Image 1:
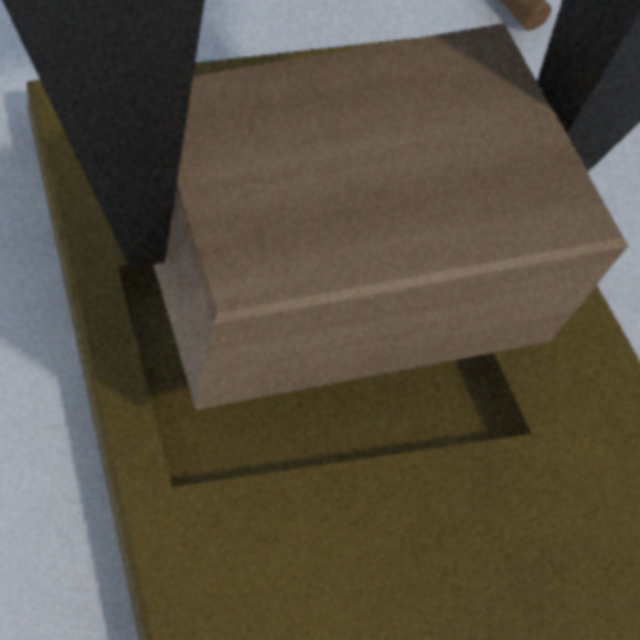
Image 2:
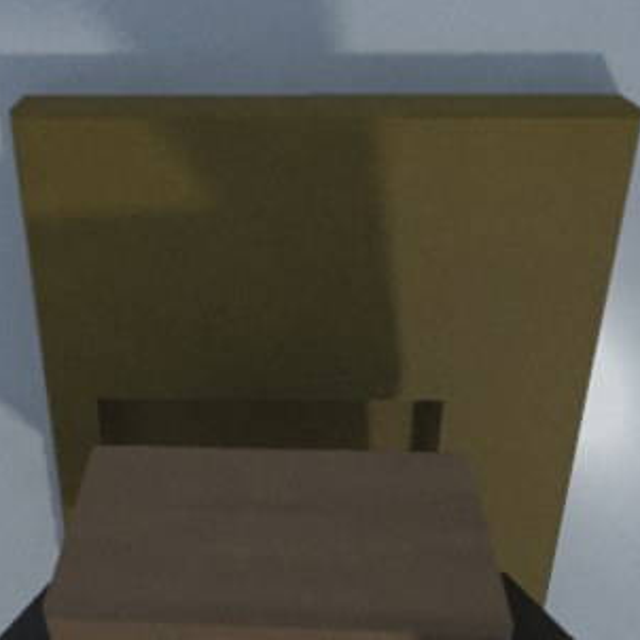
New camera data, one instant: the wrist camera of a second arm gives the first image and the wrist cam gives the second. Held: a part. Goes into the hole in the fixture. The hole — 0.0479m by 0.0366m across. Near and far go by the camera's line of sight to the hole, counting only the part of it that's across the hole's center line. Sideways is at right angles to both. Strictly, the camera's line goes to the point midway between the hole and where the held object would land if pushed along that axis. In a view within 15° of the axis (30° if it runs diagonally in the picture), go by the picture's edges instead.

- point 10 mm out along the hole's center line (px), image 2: (269, 561)

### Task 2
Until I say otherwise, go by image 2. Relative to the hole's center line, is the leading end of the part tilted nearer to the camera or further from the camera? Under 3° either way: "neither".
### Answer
nearer

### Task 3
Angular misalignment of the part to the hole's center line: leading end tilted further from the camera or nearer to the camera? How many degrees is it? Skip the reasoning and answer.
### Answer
4° nearer
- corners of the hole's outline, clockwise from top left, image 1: (117, 265), (433, 225), (532, 433), (172, 487)

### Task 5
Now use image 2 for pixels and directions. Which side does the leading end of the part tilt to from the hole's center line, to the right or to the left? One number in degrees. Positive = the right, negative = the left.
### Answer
+3

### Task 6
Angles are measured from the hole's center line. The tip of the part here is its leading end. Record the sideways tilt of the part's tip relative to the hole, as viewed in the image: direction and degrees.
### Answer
Right, 3°
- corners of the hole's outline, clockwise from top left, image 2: (96, 398), (443, 400), (422, 589), (115, 585)
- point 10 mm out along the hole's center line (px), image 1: (331, 299)
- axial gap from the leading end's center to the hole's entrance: 10 mm
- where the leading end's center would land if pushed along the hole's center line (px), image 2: (278, 474)
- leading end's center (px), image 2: (280, 537)

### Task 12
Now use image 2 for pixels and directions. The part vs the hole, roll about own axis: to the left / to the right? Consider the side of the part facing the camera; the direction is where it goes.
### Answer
left

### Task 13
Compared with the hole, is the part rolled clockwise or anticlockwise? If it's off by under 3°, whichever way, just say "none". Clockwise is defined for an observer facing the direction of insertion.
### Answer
none

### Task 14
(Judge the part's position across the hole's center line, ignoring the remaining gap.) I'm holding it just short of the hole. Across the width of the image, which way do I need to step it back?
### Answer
To the left.

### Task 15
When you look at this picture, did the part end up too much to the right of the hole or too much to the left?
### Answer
right
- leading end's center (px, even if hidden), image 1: (330, 267)
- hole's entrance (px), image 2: (269, 499)
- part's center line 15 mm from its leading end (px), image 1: (359, 191)
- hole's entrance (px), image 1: (313, 345)
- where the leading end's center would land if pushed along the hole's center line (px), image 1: (313, 316)

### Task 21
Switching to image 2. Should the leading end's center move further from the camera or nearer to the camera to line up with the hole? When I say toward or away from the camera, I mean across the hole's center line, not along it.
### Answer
further
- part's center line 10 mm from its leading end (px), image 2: (278, 616)
